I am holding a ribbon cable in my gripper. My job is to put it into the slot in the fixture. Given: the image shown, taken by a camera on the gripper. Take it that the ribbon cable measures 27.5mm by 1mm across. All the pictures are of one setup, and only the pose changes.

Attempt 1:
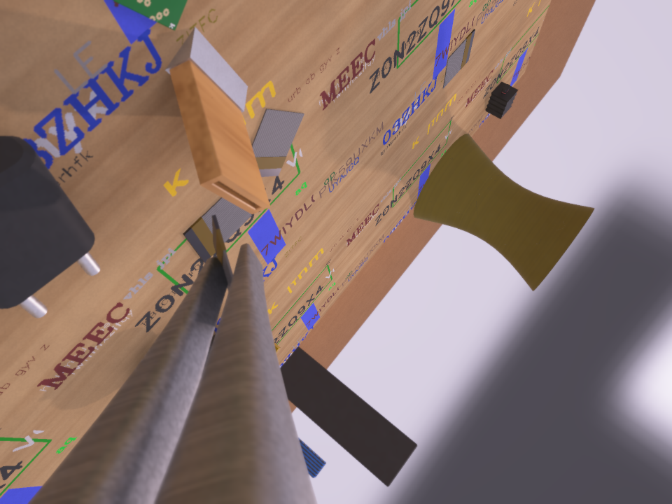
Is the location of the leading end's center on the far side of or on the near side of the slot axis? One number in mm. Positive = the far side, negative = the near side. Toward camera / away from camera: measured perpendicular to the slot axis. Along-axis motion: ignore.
-2.6
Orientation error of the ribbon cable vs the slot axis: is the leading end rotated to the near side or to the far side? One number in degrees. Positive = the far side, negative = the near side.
-4

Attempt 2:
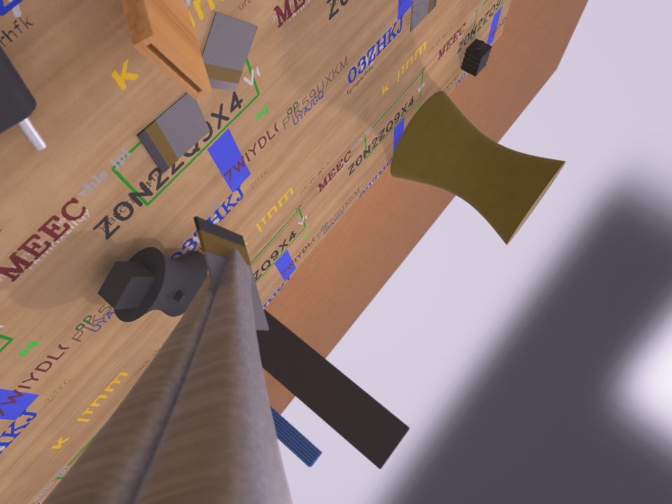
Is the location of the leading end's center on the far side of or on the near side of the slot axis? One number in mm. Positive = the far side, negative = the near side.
0.0
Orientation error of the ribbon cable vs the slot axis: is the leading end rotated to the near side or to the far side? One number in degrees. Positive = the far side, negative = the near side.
0
